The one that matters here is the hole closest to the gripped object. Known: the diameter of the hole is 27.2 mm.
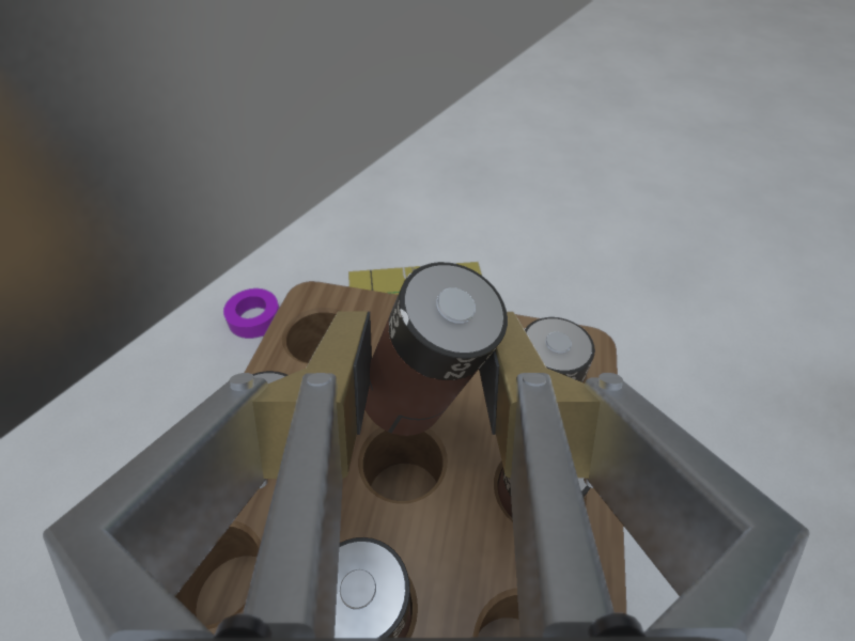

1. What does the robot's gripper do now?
Swing the gripped object's rear end 14° left and 10° away from the camera, pivoting on its leading end. Move the gripped object 0.7 mm left and 7.3 mm towards the camera. Then guide it straight in.
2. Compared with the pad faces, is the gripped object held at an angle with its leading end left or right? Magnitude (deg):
16° left
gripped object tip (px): (402, 394)
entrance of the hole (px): (402, 459)
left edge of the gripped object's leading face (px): (360, 392)
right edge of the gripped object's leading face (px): (443, 397)
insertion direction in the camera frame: [-0.02, 0.66, 0.75]
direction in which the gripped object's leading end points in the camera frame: [-0.28, 0.52, 0.81]
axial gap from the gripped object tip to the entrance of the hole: 28.5 mm
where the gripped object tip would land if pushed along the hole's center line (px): (404, 440)
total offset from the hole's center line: 7.3 mm
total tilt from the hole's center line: 17°
